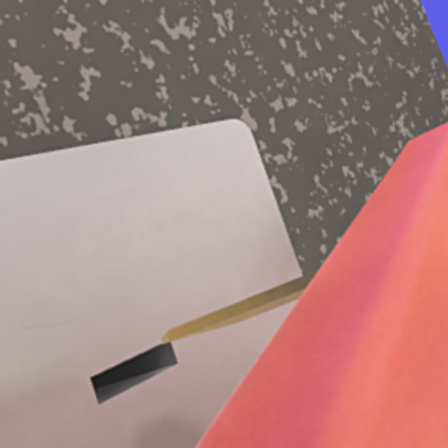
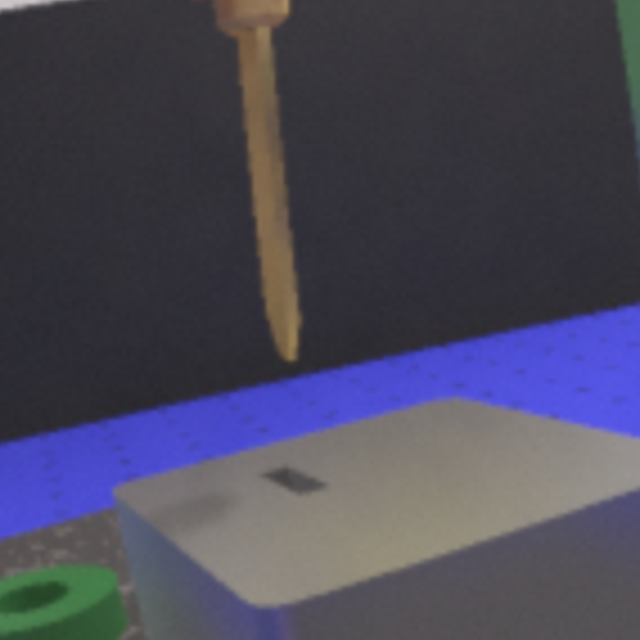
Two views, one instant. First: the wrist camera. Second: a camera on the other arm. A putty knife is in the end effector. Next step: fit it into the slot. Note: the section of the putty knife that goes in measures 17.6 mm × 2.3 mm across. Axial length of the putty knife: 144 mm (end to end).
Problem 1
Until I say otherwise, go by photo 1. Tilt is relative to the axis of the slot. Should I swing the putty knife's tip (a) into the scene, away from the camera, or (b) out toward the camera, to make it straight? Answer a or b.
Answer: a

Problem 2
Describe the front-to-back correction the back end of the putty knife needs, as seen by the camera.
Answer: Leaning toward the camera

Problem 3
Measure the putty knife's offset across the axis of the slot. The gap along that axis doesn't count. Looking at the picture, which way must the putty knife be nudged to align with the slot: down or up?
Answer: Down

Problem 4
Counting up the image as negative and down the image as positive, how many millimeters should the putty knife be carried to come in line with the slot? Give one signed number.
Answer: +4 mm

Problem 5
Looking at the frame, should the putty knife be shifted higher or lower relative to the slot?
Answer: Lower

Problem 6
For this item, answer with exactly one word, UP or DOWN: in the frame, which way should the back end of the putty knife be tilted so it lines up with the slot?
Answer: DOWN

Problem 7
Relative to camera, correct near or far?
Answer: Far

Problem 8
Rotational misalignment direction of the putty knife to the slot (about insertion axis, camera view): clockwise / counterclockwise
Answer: clockwise
